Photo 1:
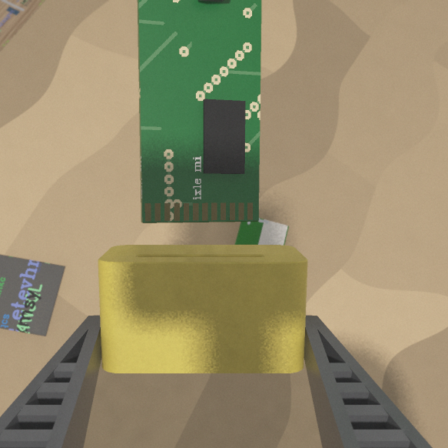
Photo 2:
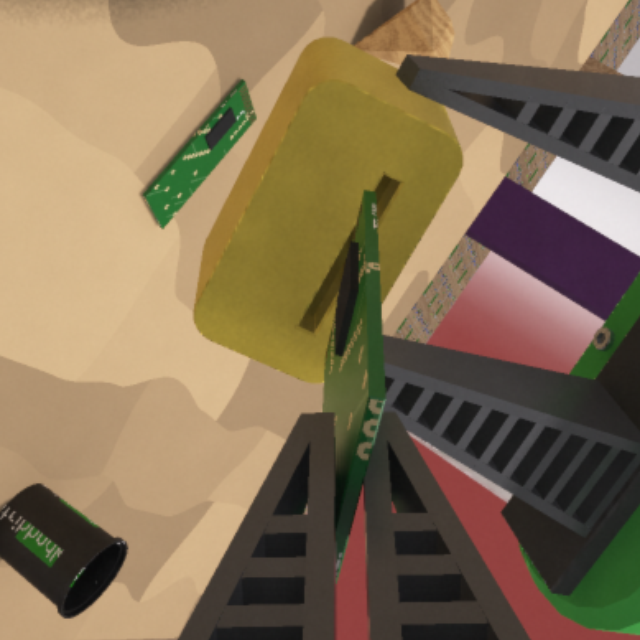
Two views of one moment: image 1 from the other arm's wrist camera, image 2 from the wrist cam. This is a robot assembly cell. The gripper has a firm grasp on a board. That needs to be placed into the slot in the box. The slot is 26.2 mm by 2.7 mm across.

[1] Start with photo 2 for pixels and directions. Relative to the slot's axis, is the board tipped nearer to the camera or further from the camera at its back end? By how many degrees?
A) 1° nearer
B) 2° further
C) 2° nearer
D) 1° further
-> C
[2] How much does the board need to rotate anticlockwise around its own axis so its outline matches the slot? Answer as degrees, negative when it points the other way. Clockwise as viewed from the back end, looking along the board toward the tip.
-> -16
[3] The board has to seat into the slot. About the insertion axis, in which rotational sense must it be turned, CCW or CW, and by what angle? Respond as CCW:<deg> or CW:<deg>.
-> CW:16
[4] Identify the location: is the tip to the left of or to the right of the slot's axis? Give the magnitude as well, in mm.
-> 0.0 mm
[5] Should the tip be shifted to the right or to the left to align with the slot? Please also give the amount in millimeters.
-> 0.0 mm
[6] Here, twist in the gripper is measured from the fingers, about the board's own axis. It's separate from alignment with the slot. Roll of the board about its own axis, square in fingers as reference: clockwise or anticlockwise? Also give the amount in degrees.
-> 13° clockwise
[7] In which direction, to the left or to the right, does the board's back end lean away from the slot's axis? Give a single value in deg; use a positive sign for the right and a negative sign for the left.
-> -3
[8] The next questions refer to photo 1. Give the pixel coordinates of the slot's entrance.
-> (199, 255)
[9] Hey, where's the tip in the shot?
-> (201, 222)
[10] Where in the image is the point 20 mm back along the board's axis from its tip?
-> (201, 123)
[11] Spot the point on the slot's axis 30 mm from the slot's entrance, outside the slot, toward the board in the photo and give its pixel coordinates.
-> (199, 108)
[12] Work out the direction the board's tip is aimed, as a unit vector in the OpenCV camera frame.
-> [0.00, 0.99, 0.15]
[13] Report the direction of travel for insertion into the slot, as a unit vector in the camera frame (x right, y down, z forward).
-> [0.00, 0.98, 0.20]
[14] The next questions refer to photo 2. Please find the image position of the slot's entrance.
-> (348, 257)
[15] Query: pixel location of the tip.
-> (349, 276)
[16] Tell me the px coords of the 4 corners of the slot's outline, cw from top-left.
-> (384, 175), (401, 183), (314, 334), (297, 327)
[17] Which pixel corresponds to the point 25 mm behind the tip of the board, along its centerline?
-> (348, 360)
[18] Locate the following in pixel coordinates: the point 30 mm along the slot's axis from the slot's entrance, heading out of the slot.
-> (359, 359)
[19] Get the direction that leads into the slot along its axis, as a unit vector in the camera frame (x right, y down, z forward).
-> [-0.04, -0.47, 0.88]
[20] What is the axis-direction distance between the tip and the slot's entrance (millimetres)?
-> 7.0
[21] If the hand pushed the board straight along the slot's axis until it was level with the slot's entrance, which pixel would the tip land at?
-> (347, 255)
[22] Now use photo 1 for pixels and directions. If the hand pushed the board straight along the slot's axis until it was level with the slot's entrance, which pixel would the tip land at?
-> (201, 255)
